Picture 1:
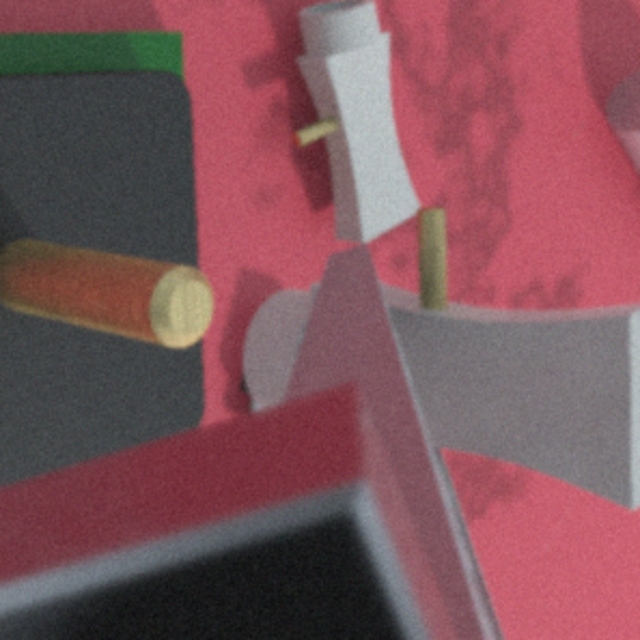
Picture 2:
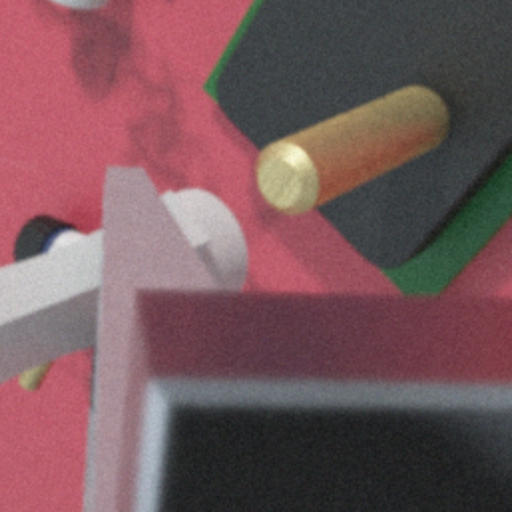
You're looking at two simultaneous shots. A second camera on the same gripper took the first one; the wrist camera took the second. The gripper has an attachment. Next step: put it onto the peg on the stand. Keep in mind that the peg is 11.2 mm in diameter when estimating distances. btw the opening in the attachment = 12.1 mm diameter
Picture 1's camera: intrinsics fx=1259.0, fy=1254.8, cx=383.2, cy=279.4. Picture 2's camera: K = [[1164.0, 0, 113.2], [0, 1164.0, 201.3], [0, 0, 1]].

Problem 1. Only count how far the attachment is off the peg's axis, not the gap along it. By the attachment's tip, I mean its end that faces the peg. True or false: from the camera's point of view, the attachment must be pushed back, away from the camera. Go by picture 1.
True
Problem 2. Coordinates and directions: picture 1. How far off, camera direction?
3.8 mm too close to the camera.
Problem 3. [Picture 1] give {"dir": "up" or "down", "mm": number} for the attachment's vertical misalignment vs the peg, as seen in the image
{"dir": "down", "mm": 3.0}
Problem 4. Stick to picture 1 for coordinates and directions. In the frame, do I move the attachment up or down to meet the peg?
up
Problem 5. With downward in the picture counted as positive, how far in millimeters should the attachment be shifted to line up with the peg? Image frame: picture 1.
-3.0 mm
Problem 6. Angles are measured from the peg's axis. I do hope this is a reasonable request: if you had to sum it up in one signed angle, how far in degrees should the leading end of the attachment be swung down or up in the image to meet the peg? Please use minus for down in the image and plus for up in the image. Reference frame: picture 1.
+3°
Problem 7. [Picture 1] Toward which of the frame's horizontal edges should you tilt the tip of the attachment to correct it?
Toward the top edge
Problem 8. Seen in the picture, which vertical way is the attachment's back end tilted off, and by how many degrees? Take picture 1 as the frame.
Up, 3°
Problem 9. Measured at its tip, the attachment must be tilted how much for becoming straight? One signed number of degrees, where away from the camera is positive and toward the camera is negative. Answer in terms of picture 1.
+3°
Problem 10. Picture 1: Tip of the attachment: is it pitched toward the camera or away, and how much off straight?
Toward, 3°
